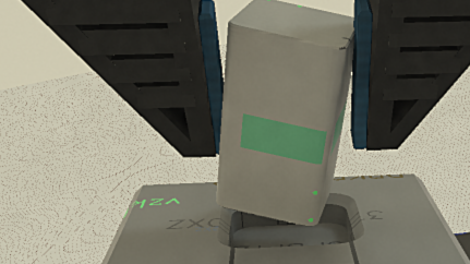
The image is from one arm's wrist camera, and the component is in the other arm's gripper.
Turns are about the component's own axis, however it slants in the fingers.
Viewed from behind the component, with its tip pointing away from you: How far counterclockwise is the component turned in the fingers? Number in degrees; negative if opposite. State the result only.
-15

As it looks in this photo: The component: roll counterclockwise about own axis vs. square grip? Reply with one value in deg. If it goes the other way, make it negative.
-15
